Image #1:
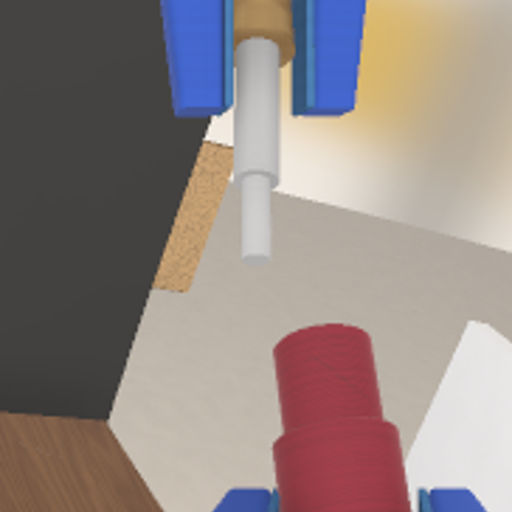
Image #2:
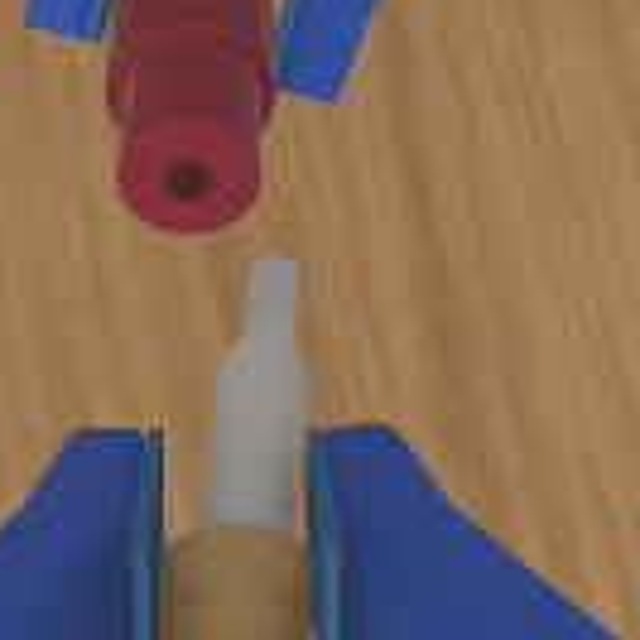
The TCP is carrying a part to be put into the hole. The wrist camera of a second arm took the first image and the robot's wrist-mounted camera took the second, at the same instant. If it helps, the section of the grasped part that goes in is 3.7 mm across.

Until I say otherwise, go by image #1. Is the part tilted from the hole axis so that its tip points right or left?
Left

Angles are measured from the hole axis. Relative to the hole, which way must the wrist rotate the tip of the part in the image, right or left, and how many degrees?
Right, 6 degrees

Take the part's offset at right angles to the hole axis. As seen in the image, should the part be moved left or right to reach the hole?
Right

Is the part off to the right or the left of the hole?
It's off to the left.

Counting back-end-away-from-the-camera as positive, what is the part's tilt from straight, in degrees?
-2 degrees

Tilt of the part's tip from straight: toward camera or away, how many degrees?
Away, 2°

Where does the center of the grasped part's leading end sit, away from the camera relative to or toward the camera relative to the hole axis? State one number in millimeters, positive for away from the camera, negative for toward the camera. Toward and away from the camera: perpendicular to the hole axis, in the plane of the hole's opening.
-1.6

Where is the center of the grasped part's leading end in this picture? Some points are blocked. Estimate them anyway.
(256, 260)

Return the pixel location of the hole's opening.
(321, 343)

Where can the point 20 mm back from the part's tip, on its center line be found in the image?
(256, 126)

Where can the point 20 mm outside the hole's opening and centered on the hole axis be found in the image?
(302, 204)

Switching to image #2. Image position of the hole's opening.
(188, 181)

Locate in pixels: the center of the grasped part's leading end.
(275, 273)

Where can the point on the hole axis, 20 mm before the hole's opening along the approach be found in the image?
(185, 346)

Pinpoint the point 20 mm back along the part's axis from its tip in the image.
(255, 447)

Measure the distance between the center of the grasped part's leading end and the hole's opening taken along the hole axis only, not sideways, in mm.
11.8

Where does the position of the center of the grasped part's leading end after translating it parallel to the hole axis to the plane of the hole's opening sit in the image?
(272, 181)

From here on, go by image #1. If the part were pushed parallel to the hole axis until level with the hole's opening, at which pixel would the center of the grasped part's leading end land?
(266, 346)
